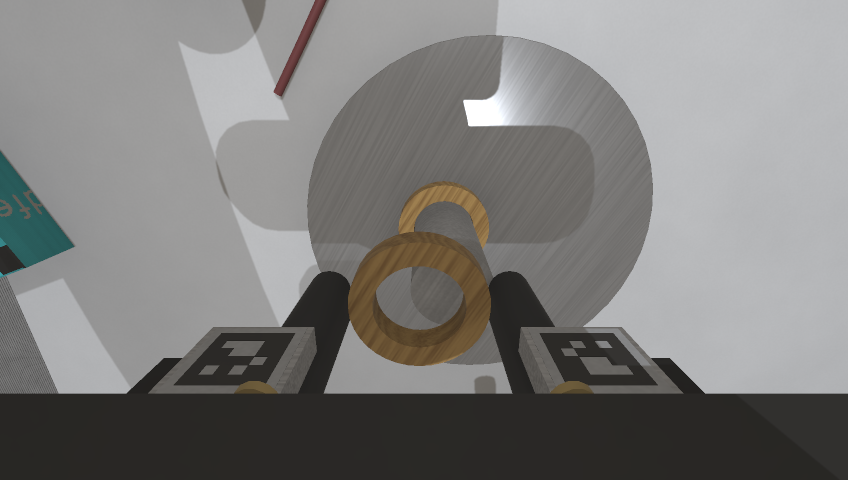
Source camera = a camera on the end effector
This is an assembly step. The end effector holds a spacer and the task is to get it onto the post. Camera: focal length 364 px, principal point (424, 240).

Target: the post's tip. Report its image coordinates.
(452, 290)
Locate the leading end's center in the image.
(419, 293)
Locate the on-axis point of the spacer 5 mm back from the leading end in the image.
(419, 303)
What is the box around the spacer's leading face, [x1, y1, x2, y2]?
[353, 231, 485, 347]
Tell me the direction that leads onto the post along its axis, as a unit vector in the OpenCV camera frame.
[0.00, -0.37, 0.93]
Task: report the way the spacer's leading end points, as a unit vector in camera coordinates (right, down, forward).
[0.00, -0.37, 0.93]
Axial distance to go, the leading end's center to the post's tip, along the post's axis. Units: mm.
1 mm
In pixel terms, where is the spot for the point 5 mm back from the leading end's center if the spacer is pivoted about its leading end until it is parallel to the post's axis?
(419, 303)
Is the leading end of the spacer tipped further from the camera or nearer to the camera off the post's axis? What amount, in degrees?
0.0 degrees
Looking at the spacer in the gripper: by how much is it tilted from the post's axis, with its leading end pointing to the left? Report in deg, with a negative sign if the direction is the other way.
0.0
